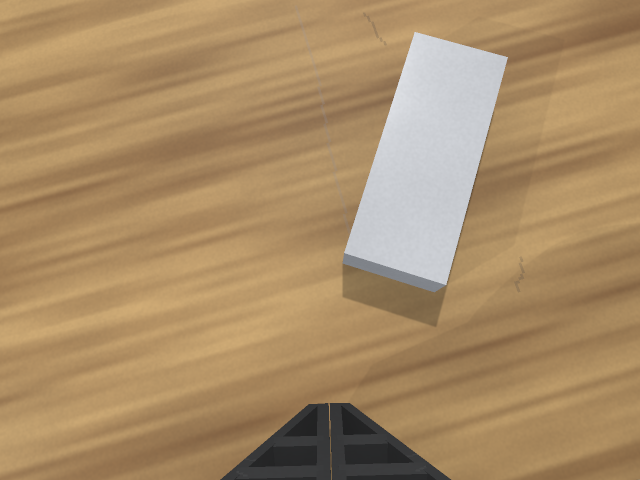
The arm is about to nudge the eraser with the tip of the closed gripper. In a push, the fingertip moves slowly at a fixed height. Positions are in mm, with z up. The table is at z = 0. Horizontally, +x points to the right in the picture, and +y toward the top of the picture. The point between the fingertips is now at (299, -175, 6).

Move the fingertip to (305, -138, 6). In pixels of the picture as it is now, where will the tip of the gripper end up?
(360, 235)

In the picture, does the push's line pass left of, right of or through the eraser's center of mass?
Left of it

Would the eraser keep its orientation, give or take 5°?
No

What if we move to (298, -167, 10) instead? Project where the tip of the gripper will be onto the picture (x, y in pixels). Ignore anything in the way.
(325, 378)

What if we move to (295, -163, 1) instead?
(311, 358)

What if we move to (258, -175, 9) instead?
(120, 420)
